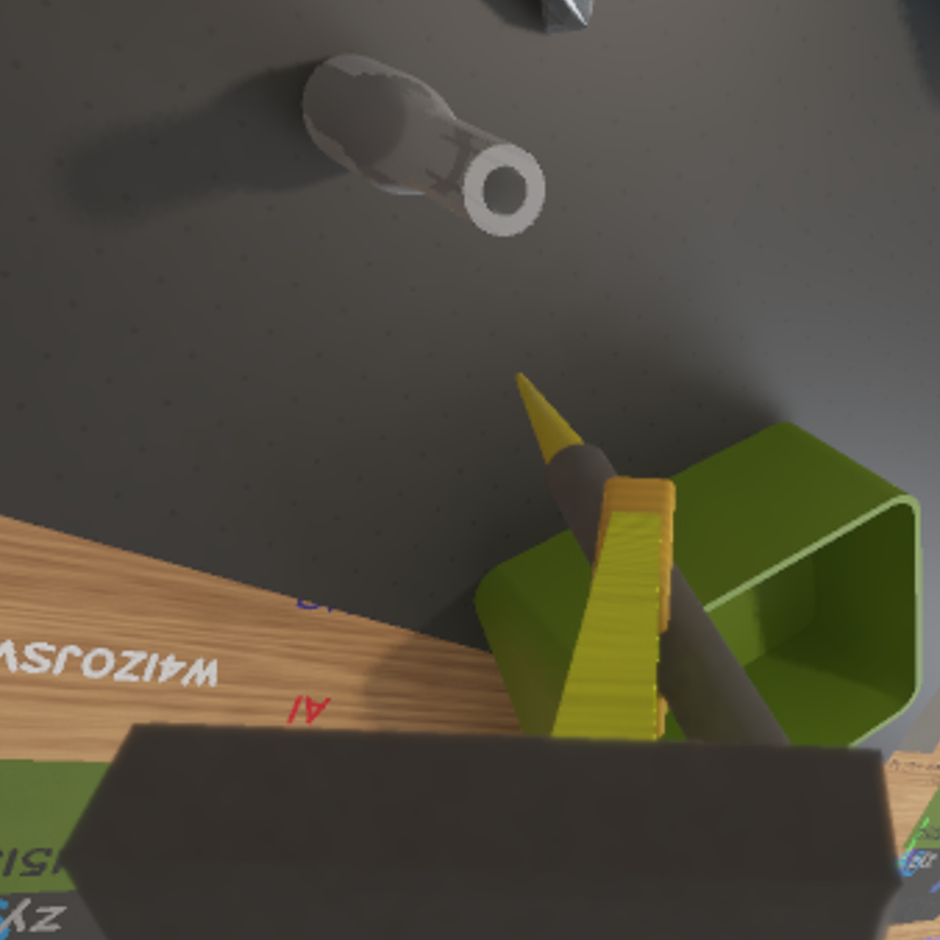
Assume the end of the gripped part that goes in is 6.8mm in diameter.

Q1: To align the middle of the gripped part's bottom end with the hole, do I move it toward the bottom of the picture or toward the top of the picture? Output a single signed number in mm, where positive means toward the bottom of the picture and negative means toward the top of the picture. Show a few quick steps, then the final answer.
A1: Tip at (519, 377), hole at (505, 191)
Gap along the axis ≈ 25.8 mm
Pushed straight in, it lands at (453, 324)
Its miss has a component of 120.3 px toward the bottom of the picture
Scale that way ≈ 5.95 px/mm
Offset = 120.3 / 5.95 = 20.2 mm
Final answer: -20.2

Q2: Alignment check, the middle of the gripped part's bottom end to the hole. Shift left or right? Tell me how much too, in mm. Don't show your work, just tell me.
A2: 12.4 mm right

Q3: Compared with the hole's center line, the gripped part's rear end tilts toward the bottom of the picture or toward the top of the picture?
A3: Down

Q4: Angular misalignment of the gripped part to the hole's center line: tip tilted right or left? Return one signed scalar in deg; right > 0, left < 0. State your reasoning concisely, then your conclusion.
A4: Tip at (519, 377)
50 mm back along its center line: (636, 571)
If it were straight, that would be at (699, 519)
The difference has a component of 64.1 px left
At about 7.36 px/mm, that's 64.1 / 7.36 = 8.7 mm
Its rear end leans asin(8.7 / 50) = 10° that way, so its tip points right
Final answer: 10
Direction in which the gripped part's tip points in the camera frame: [-0.41, -0.61, 0.68]
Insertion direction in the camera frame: [-0.57, -0.48, 0.67]
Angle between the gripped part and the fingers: 25°
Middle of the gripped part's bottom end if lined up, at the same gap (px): (580, 231)
